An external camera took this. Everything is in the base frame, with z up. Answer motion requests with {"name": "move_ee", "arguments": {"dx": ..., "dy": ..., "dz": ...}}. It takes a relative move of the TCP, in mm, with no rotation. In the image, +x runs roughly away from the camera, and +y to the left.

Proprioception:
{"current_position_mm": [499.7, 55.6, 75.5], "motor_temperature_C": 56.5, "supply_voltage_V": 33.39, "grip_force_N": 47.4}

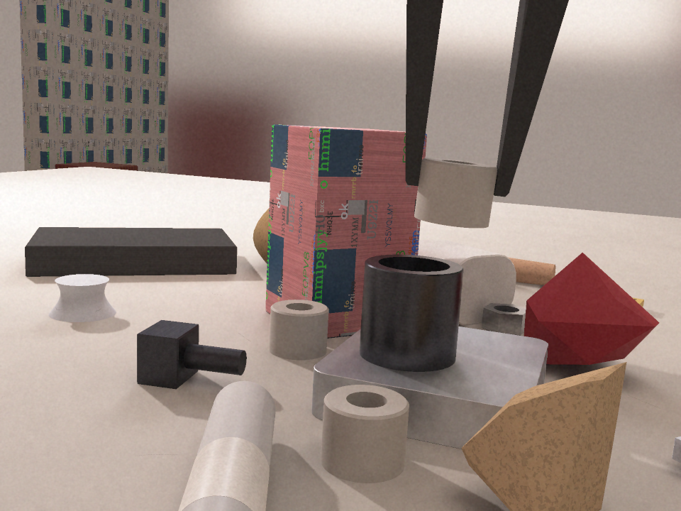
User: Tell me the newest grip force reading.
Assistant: 47.4 N
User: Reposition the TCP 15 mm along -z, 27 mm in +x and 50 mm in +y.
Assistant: {"name": "move_ee", "arguments": {"dx": 27.0, "dy": 50.0, "dz": -15.0}}
